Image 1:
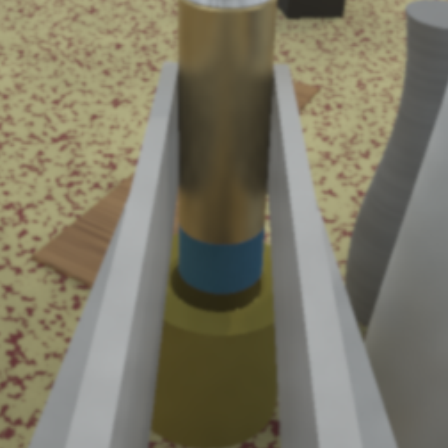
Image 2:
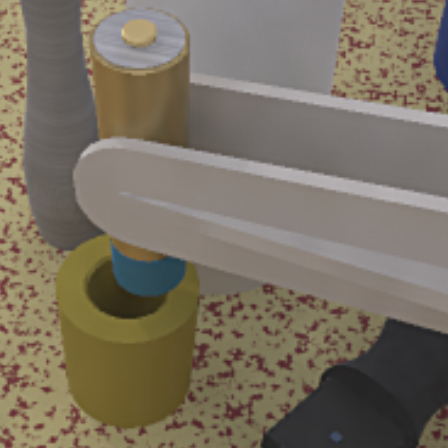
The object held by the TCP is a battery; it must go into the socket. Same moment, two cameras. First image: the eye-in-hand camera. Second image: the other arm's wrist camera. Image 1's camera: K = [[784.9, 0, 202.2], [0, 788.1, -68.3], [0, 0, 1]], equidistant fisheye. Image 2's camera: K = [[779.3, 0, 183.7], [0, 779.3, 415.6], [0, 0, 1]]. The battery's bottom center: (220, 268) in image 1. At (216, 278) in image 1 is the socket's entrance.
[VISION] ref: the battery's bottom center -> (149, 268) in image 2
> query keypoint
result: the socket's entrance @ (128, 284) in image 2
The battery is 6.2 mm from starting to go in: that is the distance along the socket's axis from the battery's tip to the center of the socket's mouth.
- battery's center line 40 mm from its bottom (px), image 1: (226, 55)
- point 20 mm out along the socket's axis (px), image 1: (225, 189)
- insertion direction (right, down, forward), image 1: [-0.07, 0.96, 0.27]
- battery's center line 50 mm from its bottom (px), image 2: (139, 37)
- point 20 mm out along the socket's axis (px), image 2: (127, 211)
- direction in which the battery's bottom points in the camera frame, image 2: [-0.01, 0.48, 0.88]
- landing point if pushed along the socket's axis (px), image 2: (149, 289)
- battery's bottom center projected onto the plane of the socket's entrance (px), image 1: (217, 294)
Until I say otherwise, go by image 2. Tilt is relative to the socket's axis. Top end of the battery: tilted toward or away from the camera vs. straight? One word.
toward
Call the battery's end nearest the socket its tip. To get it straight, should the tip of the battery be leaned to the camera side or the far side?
Lean it 3° to the camera side.
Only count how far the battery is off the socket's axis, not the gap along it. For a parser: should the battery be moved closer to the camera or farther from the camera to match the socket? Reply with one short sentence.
It should be moved farther from the camera.
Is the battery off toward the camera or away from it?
toward
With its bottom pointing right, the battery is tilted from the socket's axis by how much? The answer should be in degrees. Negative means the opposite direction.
2
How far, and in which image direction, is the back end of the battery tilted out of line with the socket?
2° to the left
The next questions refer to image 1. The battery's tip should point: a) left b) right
a
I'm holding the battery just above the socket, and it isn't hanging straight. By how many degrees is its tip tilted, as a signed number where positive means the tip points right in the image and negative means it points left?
3°
